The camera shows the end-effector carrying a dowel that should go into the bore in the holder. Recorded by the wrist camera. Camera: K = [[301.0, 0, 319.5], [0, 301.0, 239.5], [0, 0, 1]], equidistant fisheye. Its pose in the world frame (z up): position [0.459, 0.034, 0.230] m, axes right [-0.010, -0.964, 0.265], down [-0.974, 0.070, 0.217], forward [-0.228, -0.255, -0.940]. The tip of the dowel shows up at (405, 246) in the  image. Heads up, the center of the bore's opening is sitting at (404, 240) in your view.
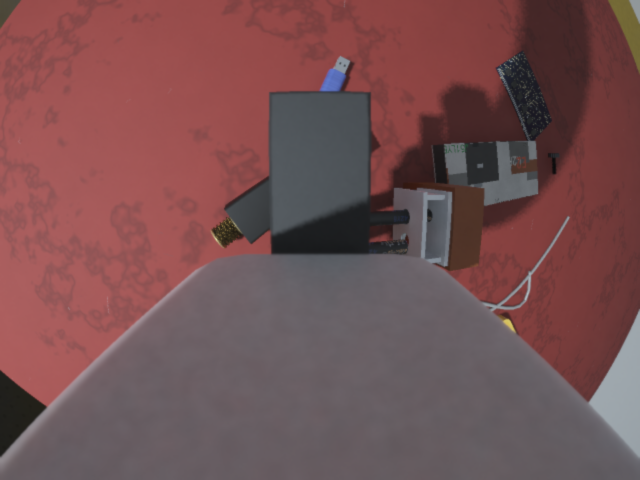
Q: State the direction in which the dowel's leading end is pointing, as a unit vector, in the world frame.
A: [0.04, -0.99, 0.12]
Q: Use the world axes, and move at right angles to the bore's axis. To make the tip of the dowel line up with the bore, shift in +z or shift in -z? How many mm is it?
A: -z, 13.0 mm
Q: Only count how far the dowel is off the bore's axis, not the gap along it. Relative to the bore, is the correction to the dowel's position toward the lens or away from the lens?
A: Away from the lens
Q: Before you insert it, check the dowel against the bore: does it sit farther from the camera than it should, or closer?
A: Closer
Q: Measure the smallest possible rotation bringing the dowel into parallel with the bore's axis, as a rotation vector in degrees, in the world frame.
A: [7, 0, -1]
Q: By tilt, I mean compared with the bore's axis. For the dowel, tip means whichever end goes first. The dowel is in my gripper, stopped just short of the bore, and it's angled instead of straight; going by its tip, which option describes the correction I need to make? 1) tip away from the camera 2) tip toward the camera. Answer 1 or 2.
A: 1
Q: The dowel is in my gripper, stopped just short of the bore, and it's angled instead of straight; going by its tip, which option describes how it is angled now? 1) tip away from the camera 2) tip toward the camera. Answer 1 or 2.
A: 2
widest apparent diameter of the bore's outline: 14 px
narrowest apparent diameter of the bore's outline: 7 px
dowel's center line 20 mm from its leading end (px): (374, 249)
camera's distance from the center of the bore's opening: 19.7 cm
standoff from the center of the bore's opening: 7.3 mm
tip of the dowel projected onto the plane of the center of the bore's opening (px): (415, 245)
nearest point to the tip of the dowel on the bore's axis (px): (395, 241)
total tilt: 7 deg
